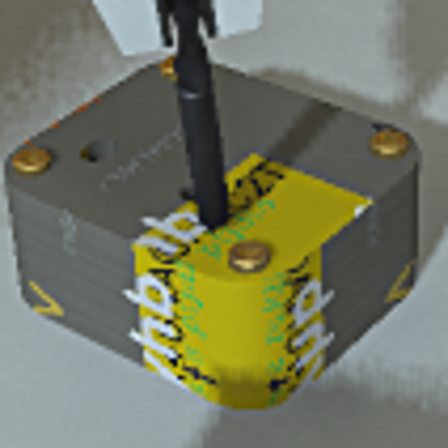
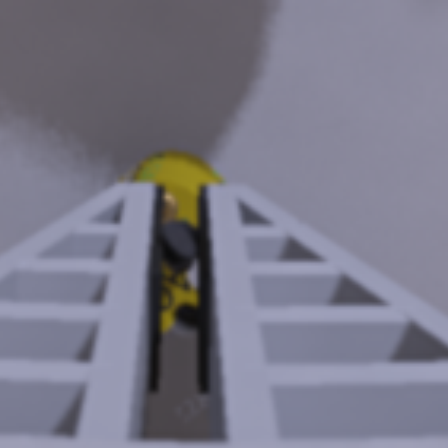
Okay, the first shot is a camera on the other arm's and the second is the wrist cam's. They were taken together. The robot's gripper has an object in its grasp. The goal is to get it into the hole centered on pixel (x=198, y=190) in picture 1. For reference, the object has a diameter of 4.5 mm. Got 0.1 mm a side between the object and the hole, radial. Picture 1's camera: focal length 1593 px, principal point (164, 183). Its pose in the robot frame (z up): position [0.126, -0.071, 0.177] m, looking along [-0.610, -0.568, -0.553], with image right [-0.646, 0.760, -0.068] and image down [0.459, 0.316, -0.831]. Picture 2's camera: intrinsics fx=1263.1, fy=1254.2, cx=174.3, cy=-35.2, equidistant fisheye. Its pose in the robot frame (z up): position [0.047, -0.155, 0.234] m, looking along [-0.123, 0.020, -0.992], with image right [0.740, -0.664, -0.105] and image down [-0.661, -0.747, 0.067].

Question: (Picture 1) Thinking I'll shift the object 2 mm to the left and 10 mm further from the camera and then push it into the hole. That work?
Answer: Not yet. Tilt the object's back end 3° to the right and 20° further from the camera, pivoting on its leading end. Then make that move, and slide it straight in.
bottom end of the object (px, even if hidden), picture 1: (214, 217)
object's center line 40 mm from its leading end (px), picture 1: (182, 9)
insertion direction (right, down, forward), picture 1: [0.07, 0.83, 0.55]
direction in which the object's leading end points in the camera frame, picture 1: [0.11, 0.59, 0.80]
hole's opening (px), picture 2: (186, 318)
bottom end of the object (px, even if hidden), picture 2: (179, 259)
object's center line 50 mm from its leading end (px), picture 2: (179, 244)
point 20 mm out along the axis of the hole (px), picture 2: (172, 368)
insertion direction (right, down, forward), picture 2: [0.11, -0.07, 0.99]
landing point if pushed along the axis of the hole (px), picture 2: (181, 254)
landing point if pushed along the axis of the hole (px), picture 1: (215, 232)
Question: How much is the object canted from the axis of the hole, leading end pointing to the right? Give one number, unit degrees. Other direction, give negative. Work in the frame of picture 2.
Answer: 0
